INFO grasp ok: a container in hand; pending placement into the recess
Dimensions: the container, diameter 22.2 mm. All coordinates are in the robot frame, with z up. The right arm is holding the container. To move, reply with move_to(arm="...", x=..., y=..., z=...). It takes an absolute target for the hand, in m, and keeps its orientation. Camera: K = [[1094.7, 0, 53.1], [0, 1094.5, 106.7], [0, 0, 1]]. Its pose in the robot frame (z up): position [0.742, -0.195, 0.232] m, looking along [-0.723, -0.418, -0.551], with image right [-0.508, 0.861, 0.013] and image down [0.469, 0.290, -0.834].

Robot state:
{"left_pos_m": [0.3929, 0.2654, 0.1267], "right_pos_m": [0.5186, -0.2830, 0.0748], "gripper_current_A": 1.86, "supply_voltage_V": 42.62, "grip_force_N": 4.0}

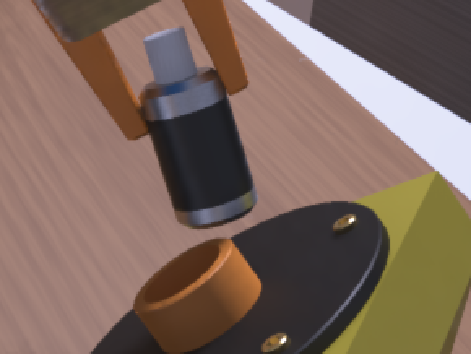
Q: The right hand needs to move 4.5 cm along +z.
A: move_to(arm="right", x=0.5186, y=-0.2830, z=0.1198)
